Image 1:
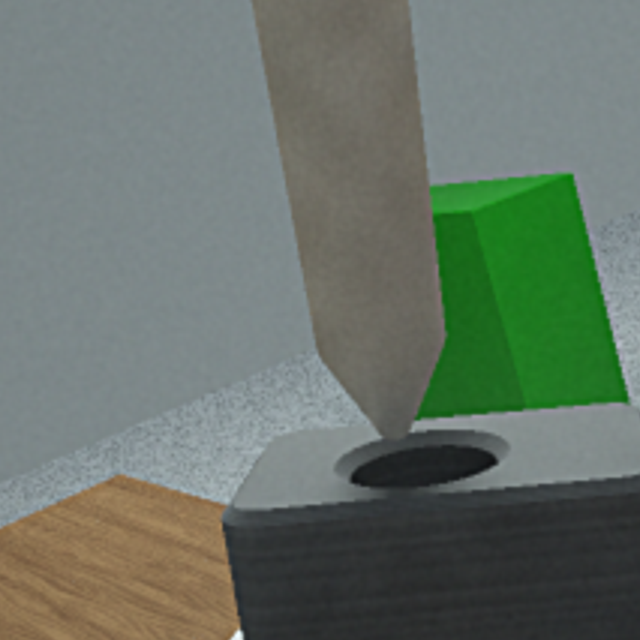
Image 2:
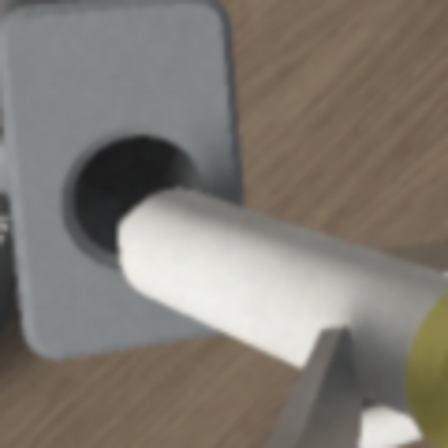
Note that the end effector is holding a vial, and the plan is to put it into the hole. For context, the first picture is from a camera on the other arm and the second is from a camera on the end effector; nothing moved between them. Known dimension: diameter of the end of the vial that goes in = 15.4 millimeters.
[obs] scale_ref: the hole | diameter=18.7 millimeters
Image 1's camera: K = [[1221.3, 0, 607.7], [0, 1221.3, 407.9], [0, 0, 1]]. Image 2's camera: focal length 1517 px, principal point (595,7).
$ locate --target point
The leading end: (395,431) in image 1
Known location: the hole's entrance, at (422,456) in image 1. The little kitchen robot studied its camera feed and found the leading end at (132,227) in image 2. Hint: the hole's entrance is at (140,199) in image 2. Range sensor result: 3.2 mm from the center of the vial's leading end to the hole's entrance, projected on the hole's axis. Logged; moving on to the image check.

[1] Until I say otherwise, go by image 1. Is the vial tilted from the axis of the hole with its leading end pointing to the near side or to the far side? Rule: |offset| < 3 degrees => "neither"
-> far side

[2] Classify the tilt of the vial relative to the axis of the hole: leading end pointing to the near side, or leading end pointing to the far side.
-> far side

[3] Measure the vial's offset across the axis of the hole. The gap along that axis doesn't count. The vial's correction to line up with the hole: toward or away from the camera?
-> Toward

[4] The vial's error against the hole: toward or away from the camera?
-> Away
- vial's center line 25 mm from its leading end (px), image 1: (369,258)
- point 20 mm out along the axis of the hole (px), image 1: (403,301)
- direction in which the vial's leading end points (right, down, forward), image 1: [0.01, 0.80, 0.60]
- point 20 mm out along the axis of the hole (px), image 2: (151,235)
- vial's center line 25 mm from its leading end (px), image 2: (210,258)
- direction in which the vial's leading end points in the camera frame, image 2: [-0.65, -0.05, 0.76]
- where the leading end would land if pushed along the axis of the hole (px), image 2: (131,222)
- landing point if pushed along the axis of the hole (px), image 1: (398,455)
